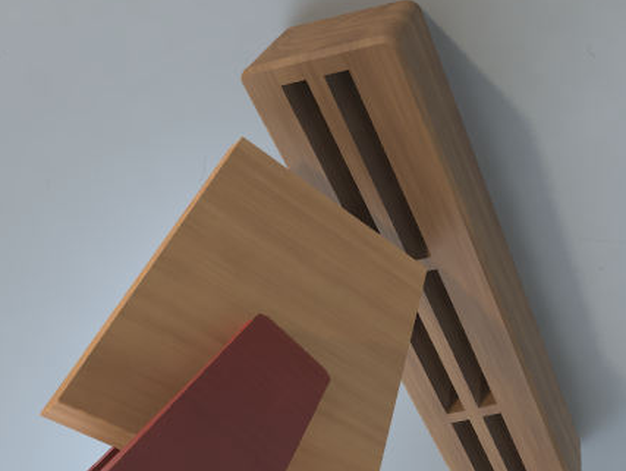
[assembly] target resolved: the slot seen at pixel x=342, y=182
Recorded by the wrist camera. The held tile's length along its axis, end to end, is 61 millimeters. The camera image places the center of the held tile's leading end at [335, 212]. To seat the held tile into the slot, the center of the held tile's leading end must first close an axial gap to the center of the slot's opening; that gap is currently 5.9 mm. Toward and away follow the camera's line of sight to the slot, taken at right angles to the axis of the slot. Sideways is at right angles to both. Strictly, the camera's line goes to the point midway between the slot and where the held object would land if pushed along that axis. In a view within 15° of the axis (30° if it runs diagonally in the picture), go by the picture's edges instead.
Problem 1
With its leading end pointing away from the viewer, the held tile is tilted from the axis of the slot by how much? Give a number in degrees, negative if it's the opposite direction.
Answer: -6
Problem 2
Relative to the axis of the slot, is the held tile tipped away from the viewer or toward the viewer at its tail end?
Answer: away
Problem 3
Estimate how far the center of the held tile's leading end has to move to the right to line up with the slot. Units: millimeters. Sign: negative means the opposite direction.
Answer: -1
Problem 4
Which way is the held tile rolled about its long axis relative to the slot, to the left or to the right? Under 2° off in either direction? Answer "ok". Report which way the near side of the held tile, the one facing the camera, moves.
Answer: left
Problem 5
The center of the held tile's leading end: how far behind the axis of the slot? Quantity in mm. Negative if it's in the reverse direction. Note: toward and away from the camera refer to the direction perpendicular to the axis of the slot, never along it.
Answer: 4
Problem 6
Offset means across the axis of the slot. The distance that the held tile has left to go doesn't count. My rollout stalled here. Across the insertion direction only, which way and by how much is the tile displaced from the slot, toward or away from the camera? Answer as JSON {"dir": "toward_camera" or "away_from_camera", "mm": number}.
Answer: {"dir": "away_from_camera", "mm": 4}
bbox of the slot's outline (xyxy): [280, 79, 395, 269]
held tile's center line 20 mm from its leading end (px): [306, 279]
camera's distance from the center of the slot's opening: 16.2 cm
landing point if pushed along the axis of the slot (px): [342, 197]
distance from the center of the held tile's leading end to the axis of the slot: 4 mm
